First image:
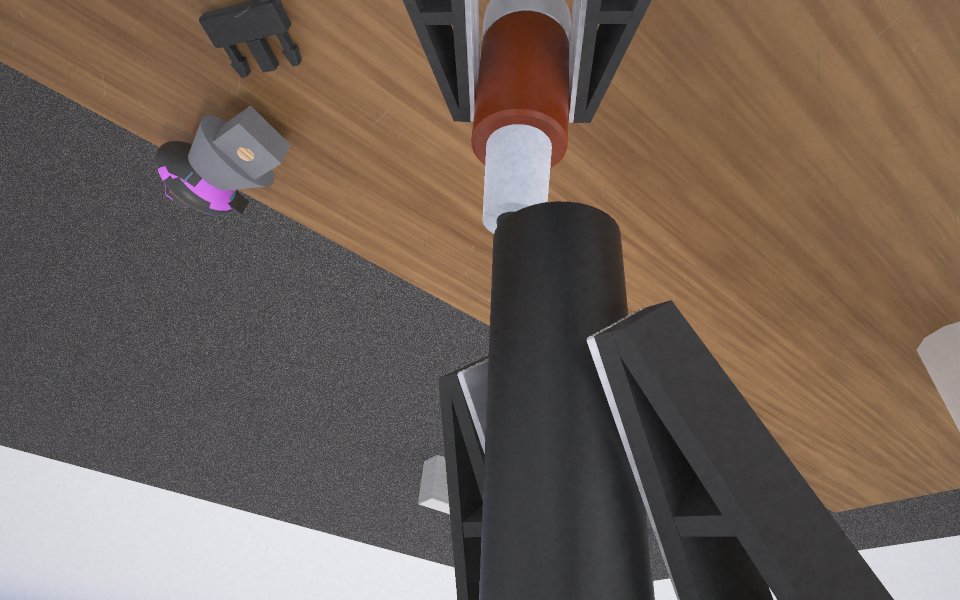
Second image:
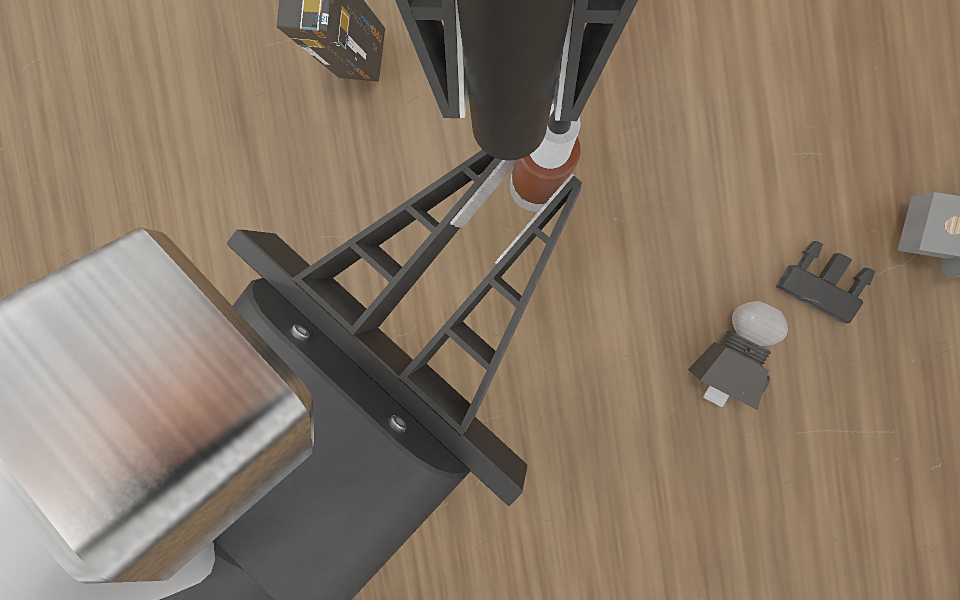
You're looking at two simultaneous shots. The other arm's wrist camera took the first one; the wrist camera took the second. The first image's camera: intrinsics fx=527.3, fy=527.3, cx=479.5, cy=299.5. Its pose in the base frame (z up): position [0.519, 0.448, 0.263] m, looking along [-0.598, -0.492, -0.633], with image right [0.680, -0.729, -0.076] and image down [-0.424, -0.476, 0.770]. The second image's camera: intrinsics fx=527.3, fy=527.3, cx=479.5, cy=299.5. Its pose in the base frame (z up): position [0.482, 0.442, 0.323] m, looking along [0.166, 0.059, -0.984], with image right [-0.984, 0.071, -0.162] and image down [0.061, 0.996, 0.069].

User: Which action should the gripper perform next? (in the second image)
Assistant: Swing the grasped pen cap's back end 2.9° to the right, pivoting on its leading end. Shift the grasped pen cap 9.8 mm to the right and 7.7 mm away from the viewer. Then push it straight on.
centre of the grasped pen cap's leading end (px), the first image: [555, 238]
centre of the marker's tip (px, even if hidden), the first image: [510, 277]
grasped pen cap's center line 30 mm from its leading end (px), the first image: [562, 512]
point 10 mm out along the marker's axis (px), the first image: [506, 345]
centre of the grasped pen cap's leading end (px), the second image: [509, 124]
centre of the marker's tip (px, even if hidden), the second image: [566, 103]
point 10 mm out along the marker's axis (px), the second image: [576, 76]
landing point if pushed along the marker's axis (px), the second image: [509, 126]
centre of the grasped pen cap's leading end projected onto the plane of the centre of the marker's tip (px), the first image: [555, 234]

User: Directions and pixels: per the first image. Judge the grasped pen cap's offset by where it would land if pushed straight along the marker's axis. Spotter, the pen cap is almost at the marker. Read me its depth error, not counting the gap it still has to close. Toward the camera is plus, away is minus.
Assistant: +11.2 mm

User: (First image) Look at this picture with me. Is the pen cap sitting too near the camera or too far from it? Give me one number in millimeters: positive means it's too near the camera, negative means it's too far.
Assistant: +11.2 mm
